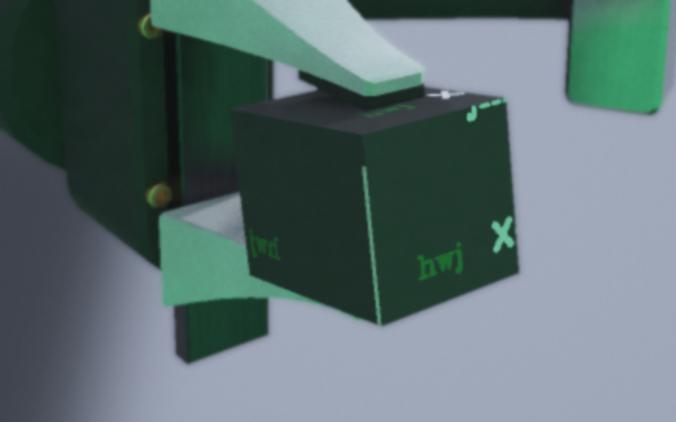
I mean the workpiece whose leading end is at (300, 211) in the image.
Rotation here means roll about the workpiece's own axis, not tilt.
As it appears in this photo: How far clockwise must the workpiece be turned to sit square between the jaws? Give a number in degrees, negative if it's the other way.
+11
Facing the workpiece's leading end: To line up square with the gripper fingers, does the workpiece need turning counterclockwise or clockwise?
Clockwise
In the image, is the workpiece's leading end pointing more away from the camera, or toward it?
Toward
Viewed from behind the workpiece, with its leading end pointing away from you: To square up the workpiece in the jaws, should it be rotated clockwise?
No
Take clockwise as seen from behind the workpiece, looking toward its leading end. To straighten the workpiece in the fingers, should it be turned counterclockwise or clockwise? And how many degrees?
Counterclockwise, 11 degrees
